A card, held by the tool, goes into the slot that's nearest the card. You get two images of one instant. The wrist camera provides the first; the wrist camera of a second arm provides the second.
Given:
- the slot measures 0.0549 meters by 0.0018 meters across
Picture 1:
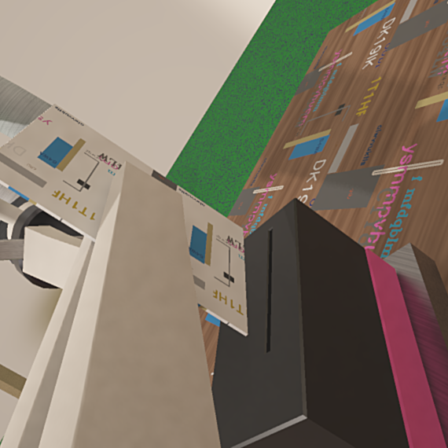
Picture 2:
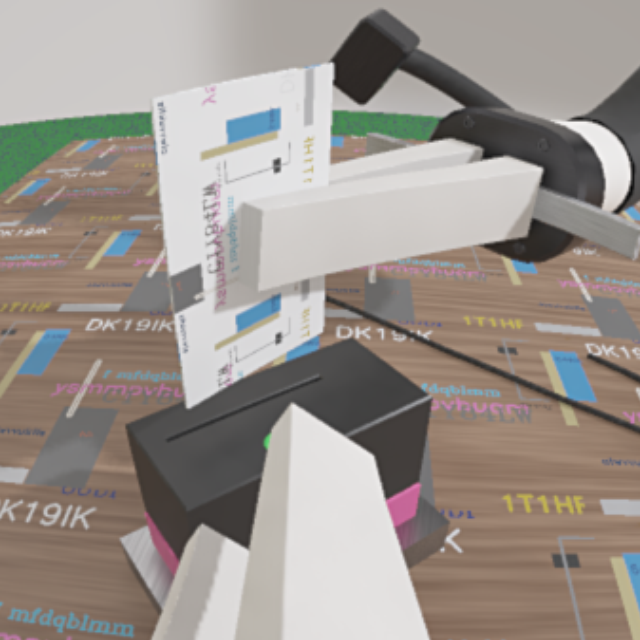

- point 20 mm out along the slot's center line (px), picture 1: x=224, y=251
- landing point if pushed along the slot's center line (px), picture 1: x=271, y=291
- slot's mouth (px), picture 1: x=269, y=281
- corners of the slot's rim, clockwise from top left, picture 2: x=167, y=437, x=317, y=375, x=321, y=378, x=169, y=440
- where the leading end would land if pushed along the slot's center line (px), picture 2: x=260, y=398
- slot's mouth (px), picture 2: x=247, y=406
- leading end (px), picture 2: x=259, y=367

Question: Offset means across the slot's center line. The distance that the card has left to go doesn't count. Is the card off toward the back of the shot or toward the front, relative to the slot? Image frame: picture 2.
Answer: Toward the back

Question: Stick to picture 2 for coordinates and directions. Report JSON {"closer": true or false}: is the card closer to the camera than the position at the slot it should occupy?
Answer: {"closer": false}

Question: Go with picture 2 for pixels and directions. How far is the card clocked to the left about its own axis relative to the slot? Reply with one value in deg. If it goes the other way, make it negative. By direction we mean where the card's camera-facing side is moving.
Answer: -10

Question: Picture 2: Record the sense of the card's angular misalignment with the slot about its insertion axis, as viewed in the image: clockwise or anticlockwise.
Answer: anticlockwise
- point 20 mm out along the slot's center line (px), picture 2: x=244, y=351
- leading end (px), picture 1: x=244, y=273
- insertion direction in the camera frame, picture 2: [-0.03, 0.76, 0.65]

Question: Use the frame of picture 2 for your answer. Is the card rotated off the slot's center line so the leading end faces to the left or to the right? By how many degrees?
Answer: 0°

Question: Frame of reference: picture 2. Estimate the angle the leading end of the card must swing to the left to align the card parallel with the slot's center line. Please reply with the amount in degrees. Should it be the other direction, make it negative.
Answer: 0

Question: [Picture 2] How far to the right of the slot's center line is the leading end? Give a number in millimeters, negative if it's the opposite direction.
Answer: 4
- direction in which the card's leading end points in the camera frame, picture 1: [0.82, 0.56, 0.15]
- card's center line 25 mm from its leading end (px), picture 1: x=183, y=234

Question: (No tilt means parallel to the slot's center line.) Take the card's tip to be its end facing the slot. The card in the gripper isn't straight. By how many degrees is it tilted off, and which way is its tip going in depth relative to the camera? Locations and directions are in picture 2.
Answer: 3°, tip away from the camera

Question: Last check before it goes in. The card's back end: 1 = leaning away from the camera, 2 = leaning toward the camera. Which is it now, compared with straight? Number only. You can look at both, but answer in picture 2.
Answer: 2
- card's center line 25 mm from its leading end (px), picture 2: x=256, y=295

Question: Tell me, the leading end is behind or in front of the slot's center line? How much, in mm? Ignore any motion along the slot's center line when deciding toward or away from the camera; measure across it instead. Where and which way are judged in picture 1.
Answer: 5 mm in front
